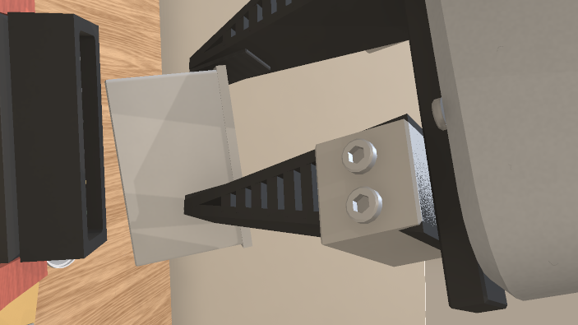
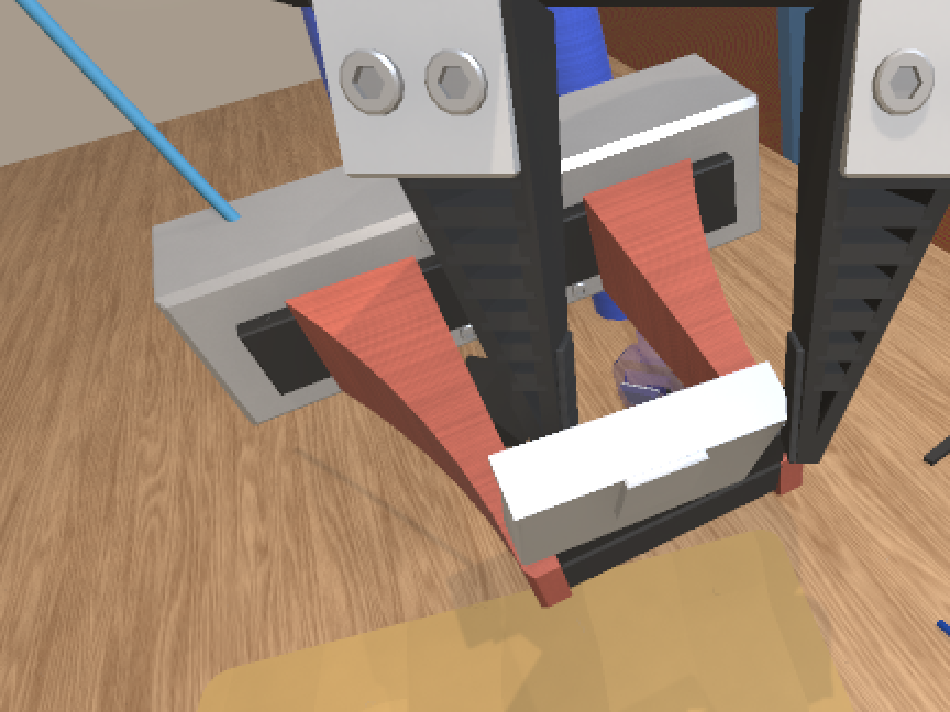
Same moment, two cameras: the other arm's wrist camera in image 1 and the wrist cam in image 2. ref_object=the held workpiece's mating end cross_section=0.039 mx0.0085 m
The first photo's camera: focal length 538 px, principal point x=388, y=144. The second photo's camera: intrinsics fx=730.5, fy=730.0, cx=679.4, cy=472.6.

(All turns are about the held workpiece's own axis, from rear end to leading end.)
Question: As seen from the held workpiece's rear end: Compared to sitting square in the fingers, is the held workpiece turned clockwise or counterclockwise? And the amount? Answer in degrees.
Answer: Counterclockwise, 26 deg
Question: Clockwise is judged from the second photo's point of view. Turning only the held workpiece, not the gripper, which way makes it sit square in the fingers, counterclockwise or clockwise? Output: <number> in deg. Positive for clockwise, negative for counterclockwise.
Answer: 26
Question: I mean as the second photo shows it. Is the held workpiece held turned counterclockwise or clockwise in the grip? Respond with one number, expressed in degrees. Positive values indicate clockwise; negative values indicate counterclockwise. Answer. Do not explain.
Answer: -26
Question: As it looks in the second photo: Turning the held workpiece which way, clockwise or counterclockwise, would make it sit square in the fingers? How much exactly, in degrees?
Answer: Clockwise, 26 deg
